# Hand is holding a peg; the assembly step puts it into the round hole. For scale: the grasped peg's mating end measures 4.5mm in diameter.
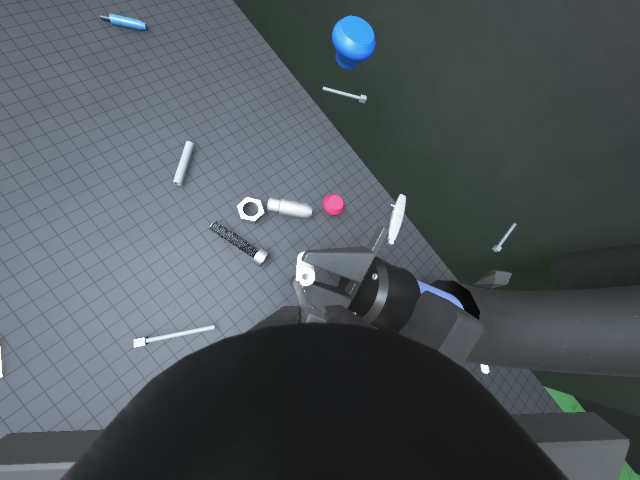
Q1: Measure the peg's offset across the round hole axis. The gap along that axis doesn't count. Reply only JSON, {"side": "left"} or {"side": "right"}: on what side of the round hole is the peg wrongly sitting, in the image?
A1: {"side": "left"}
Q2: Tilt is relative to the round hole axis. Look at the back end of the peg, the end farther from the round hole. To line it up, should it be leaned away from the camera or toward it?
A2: Away
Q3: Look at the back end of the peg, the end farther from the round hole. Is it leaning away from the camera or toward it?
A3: Toward it
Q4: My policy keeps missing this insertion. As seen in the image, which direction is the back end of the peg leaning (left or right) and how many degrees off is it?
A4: Right, 6 degrees
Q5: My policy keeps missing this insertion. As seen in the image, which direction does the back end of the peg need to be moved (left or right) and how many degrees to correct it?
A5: Left, 6 degrees
